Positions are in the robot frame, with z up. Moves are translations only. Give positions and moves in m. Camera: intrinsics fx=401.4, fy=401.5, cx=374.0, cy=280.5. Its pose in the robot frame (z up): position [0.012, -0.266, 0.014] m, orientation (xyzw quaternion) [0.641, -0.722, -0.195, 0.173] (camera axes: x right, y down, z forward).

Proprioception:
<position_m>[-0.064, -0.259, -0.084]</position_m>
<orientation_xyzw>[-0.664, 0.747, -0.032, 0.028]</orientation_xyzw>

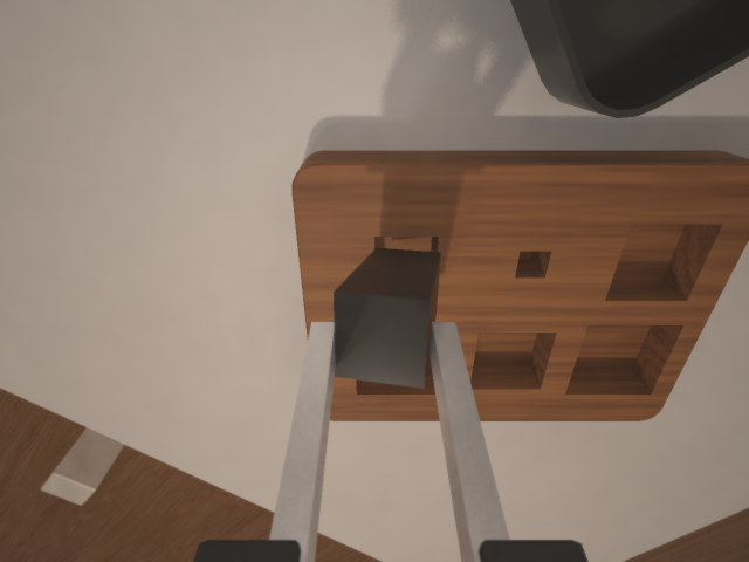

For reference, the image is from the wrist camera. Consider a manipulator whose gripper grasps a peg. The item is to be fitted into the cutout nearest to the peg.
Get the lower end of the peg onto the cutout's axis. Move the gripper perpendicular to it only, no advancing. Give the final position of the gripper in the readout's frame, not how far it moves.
[-0.062, -0.259, -0.084]
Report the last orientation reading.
[-0.664, 0.747, -0.032, 0.028]
